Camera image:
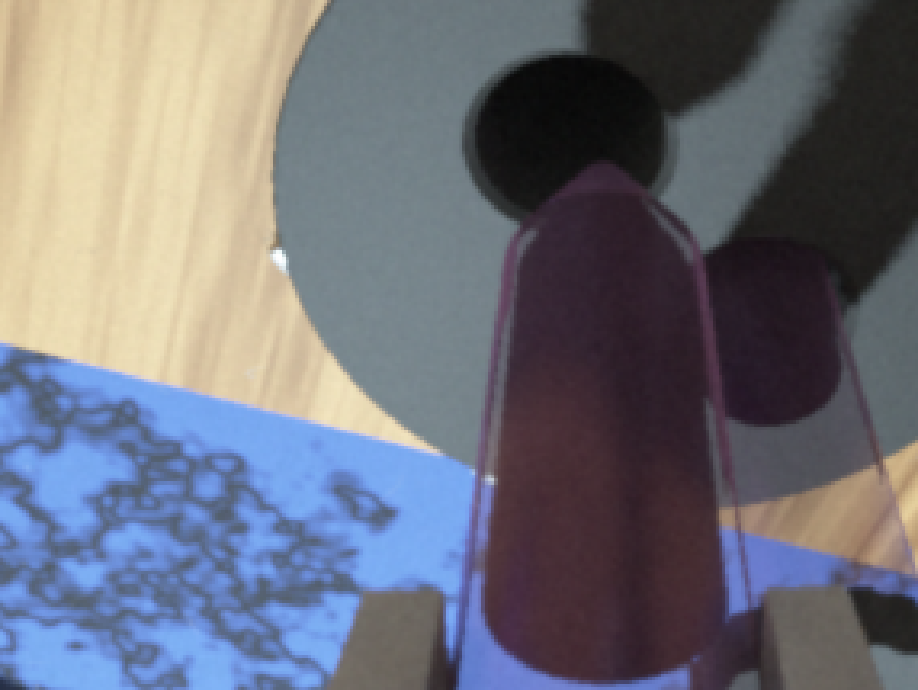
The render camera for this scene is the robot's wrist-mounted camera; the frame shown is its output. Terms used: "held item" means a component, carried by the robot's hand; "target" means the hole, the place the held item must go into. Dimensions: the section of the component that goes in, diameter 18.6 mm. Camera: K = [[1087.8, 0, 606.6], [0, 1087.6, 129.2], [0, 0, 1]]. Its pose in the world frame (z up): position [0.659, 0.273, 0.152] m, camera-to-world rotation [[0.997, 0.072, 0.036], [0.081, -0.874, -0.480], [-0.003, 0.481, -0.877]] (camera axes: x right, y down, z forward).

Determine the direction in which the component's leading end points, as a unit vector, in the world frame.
[-0.01, 0.00, -1.00]
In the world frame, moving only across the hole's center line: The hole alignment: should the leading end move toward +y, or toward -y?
+y
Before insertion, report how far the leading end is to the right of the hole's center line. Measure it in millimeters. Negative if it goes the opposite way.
3.6
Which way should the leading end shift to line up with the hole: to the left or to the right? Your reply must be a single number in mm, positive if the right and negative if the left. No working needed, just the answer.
-3.6
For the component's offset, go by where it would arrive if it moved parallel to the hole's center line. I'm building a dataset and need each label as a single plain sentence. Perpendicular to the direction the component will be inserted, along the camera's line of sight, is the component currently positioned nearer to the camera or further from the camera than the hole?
It is positioned further from the camera.
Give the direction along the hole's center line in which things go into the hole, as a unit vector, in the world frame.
[0.00, 0.00, -1.00]
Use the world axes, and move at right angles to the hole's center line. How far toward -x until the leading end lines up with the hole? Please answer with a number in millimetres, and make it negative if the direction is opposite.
3.6
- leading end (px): (603, 180)
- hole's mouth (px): (571, 146)
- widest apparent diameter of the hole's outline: 195 px
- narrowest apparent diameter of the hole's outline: 168 px
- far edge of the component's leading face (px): (602, 199)
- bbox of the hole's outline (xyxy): [474, 58, 668, 227]
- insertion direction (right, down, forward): [0.00, -0.48, 0.88]
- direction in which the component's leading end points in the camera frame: [-0.01, -0.48, 0.88]
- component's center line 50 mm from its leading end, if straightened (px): (598, 581)
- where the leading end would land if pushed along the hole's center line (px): (603, 156)
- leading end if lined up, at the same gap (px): (569, 171)
